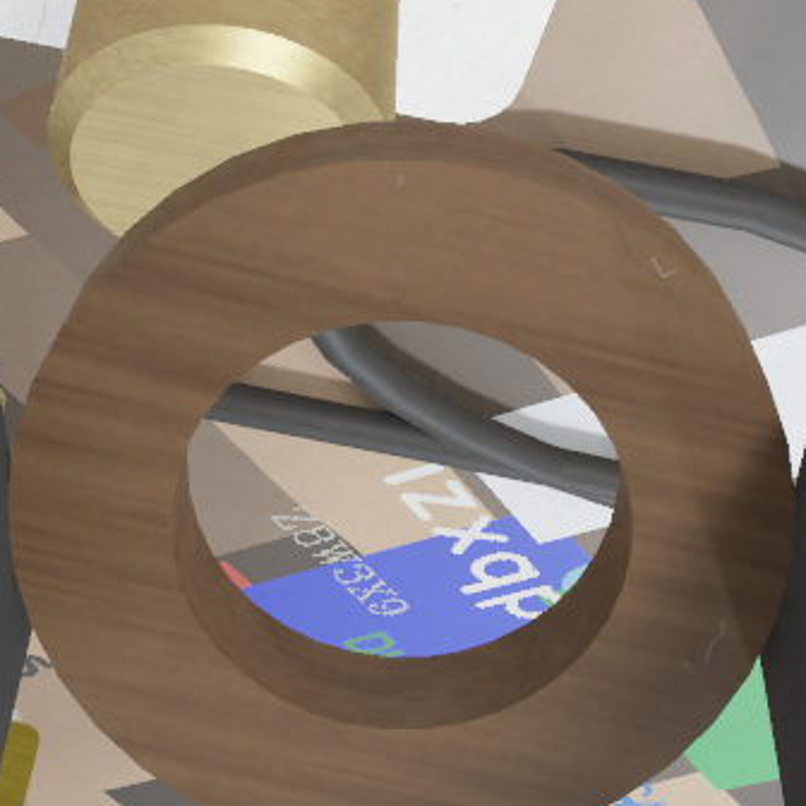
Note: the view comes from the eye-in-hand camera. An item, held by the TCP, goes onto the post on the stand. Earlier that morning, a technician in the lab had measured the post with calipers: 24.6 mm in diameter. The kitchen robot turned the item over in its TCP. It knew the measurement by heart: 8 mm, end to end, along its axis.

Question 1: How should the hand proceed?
Tilt the item's rear end 2° to the right and 28° away from the viewer, pivoting on its leading end. Move the item 14 mm to the left and 4 mm toward the viewer. Then guide it straight on.
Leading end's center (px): (403, 472)
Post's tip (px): (218, 174)
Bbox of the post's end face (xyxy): [70, 66, 364, 269]
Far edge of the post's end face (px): (216, 269)
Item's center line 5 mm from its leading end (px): (401, 510)
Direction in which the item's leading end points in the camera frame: [0.01, -0.34, 0.94]
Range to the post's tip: 12.3 cm

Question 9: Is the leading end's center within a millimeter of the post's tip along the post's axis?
No
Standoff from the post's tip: 21 mm
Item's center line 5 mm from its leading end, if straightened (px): (401, 538)
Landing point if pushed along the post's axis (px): (410, 227)
